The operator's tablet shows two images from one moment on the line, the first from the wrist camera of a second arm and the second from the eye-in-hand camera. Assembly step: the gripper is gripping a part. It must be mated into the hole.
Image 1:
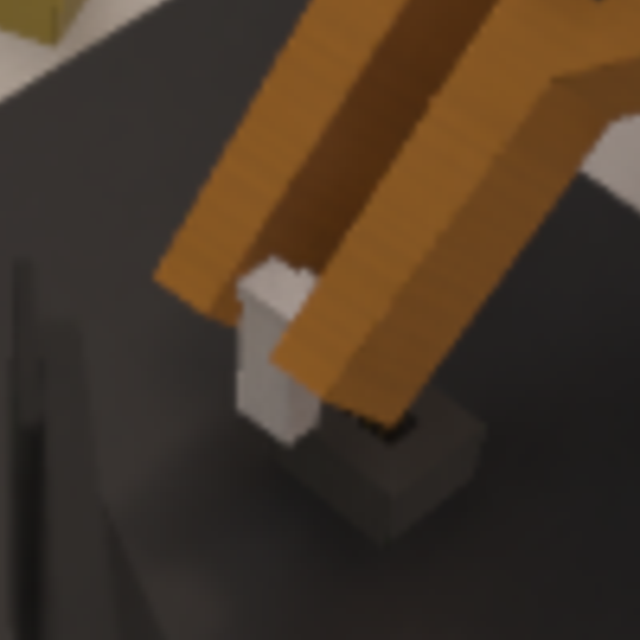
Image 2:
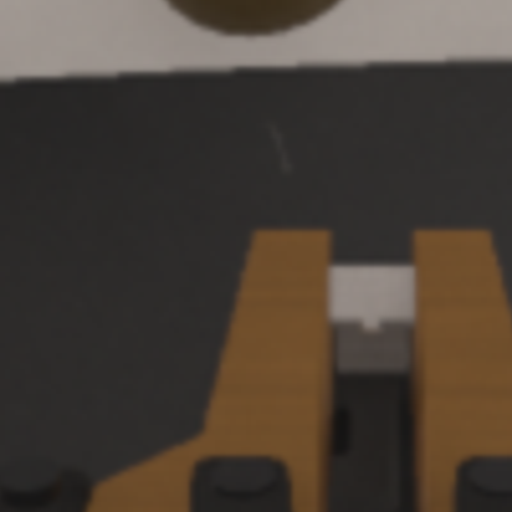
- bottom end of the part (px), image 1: x=276, y=415
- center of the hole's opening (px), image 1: x=378, y=412
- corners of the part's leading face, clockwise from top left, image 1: x=234, y=408, x=266, y=384, x=319, y=423, x=287, y=447
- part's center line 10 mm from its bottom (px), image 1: x=281, y=343
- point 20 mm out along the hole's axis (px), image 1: x=405, y=272
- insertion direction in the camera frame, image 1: [-0.03, 0.73, 0.68]
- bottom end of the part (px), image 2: x=372, y=351
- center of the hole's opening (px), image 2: x=311, y=431
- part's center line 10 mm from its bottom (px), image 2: x=372, y=318
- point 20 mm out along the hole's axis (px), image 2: x=287, y=371
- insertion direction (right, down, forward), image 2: [0.05, 0.33, 0.94]
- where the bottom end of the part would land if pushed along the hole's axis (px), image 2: x=372, y=352
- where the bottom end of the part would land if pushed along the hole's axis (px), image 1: x=276, y=418
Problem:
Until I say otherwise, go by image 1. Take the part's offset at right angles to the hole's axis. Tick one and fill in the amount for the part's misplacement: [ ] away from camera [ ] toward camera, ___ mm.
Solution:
Toward camera, 3 mm
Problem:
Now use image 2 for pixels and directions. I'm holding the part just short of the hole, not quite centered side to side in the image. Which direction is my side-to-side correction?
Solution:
Leftward.
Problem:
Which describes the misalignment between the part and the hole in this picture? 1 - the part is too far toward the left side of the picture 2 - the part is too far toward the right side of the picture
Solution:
2
